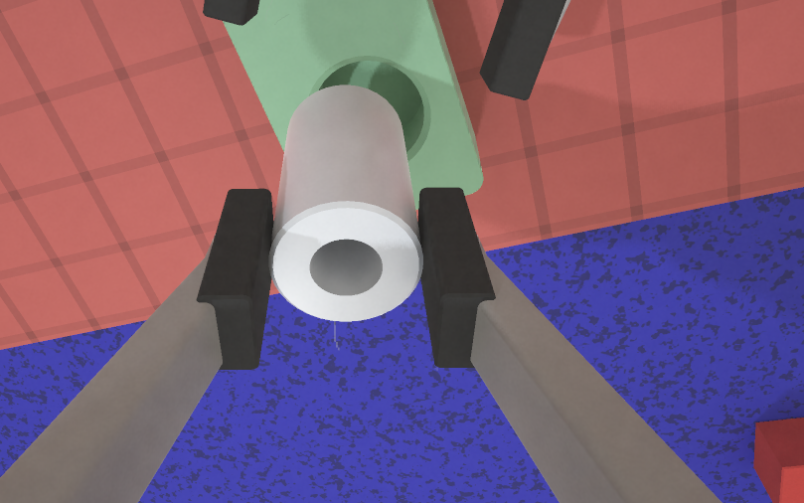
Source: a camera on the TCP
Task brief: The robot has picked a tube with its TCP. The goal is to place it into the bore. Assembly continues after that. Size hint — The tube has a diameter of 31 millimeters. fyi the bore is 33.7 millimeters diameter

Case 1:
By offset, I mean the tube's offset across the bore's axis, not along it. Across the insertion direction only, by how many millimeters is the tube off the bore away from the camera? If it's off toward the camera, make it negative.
-2.1 mm
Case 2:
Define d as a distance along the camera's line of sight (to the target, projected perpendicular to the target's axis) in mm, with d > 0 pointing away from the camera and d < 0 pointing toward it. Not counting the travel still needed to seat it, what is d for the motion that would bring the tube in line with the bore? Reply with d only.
2.1
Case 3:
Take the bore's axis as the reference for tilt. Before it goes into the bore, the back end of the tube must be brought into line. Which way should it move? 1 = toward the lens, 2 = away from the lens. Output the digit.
1
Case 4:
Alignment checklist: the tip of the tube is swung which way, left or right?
left
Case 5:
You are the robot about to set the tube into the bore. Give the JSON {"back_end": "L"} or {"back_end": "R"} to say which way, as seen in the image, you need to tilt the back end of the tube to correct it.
{"back_end": "L"}
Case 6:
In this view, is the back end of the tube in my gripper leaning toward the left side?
No
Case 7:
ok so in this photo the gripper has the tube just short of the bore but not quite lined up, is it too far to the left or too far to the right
too far to the left
